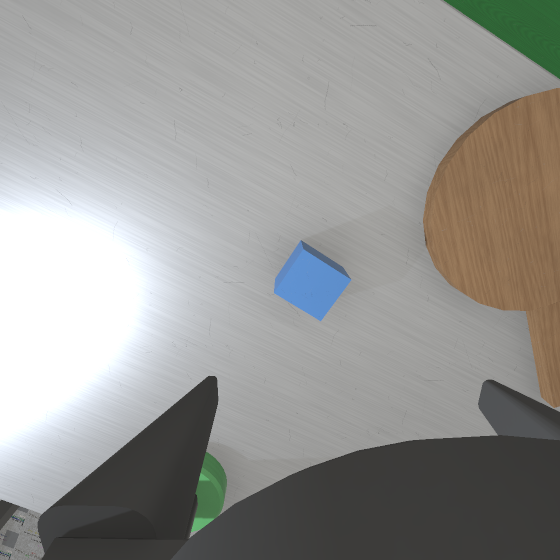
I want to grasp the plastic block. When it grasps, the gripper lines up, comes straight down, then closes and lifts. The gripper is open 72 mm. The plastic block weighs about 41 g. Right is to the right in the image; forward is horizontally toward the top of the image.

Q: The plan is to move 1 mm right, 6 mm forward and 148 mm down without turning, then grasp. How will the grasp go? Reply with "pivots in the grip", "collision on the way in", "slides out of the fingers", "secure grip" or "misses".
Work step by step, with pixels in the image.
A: Open fingertips: (259, 251) and (361, 252)
Their height above the table: 15 mm
Way in: clear.
The fingers overlap it by 18 mm from their tips.
They meet a corner or a slope.
That's too steep for friction to hold.
Answer: slides out of the fingers

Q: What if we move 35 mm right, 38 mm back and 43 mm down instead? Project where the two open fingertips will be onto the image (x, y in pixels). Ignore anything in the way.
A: (322, 403) and (488, 406)

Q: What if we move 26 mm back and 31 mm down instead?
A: (237, 395) and (421, 398)

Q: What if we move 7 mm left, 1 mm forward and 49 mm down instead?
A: (224, 313) and (396, 315)
